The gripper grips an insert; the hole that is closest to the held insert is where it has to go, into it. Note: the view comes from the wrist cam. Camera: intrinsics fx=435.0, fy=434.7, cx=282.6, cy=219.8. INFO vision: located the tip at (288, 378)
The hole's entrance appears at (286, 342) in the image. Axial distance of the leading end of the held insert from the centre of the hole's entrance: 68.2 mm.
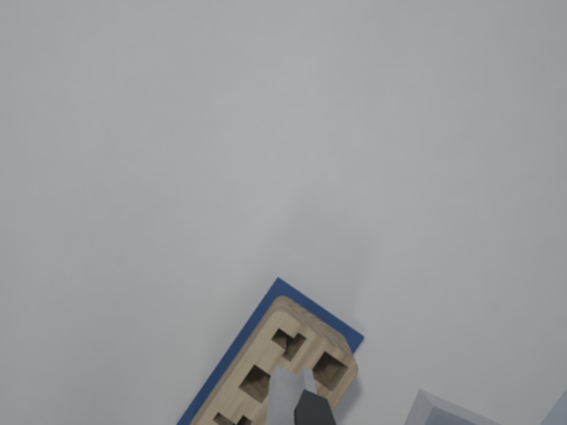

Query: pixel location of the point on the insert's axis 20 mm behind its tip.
(289, 398)
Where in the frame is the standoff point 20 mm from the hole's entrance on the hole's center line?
(286, 352)
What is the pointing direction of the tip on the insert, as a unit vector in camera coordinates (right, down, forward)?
[0.00, 0.00, 1.00]
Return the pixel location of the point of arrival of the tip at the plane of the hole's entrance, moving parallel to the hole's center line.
(290, 337)
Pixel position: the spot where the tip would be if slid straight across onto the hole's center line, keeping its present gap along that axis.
(284, 384)
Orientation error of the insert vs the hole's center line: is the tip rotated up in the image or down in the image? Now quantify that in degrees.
up, 1°
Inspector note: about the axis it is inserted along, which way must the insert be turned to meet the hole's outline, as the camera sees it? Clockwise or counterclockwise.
clockwise
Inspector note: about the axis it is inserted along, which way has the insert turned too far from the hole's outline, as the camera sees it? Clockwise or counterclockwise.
counterclockwise
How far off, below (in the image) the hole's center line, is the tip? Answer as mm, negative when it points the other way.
-2.5
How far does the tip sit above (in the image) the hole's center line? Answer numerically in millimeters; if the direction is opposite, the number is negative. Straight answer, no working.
2.5
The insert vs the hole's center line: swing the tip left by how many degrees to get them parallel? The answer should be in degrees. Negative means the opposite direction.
-1
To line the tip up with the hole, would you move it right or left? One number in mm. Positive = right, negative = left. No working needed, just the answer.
-1.9
